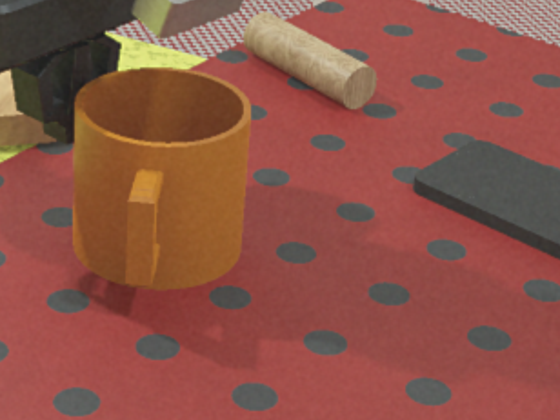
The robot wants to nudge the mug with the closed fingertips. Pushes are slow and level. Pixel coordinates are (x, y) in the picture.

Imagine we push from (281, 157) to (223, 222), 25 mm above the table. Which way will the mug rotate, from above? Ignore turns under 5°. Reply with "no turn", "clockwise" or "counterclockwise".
clockwise
